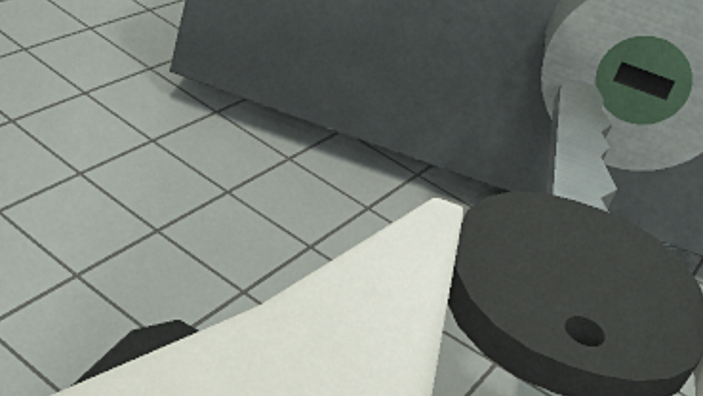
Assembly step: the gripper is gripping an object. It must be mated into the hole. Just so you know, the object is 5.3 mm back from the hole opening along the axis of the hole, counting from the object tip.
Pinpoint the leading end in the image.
(584, 91)

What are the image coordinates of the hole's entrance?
(644, 80)

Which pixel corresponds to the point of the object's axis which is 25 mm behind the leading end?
(581, 191)

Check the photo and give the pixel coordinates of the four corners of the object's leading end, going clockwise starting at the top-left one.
(580, 80), (596, 85), (588, 102), (573, 96)

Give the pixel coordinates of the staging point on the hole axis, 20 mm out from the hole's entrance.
(652, 148)

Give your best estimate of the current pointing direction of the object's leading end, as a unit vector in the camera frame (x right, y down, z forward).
[0.01, -0.47, 0.88]

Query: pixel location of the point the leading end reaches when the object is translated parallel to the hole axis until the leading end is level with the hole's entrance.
(584, 75)

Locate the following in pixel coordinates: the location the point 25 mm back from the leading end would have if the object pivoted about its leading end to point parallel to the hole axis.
(584, 183)

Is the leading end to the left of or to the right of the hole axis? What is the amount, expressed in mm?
8.2 mm left

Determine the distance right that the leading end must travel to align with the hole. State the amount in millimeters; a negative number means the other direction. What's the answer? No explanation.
8.2

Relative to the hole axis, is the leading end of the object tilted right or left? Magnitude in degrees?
1° right

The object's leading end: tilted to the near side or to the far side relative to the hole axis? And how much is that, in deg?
2° to the near side

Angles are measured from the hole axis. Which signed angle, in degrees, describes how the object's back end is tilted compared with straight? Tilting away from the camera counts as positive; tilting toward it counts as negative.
+2°

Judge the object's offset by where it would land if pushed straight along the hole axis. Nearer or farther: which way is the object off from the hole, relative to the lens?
Nearer

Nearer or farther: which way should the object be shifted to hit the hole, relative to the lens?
Farther
